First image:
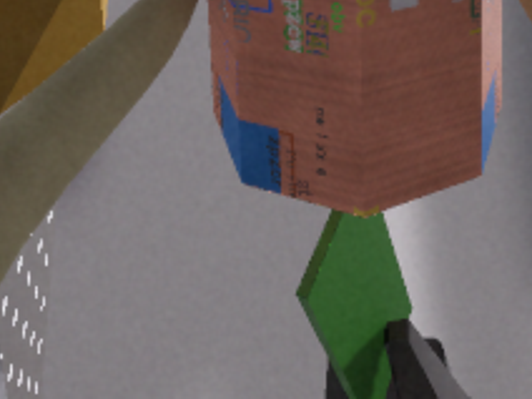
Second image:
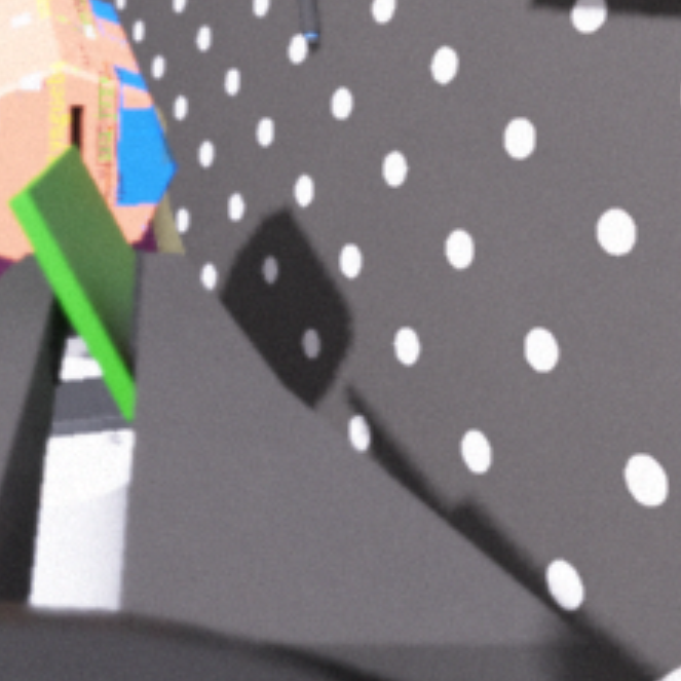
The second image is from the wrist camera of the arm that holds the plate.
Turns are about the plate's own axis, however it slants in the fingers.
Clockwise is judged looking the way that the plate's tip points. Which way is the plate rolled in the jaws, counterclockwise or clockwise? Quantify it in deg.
29° counterclockwise

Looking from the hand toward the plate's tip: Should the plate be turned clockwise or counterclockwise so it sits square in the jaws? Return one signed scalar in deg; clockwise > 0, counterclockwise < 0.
29

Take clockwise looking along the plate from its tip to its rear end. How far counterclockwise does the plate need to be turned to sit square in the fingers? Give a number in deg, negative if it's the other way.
29
